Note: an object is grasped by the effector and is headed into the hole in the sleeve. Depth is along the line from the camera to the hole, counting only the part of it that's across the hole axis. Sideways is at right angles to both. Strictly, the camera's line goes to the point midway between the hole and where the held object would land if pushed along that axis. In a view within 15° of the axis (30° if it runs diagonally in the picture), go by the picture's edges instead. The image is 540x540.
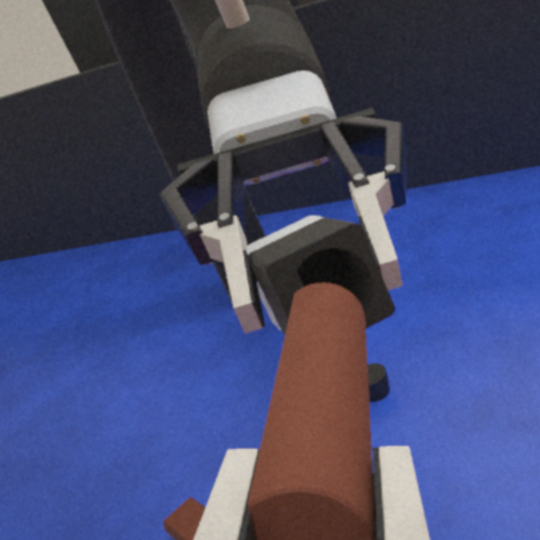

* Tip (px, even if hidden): [323, 322]
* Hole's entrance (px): [332, 290]
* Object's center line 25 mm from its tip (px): [320, 348]
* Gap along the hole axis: 8.5 mm
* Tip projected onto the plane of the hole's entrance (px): [318, 318]
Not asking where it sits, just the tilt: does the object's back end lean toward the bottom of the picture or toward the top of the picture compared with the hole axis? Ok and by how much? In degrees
19° down
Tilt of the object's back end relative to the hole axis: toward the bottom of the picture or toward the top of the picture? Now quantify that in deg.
19° down
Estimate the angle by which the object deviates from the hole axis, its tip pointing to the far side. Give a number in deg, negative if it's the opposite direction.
8
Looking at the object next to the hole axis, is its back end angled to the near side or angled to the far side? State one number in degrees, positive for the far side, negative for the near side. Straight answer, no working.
-8
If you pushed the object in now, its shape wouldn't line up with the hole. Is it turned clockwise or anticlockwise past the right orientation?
It's turned clockwise past it.
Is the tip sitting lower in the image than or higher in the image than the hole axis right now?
Lower
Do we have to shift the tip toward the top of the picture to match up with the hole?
Yes
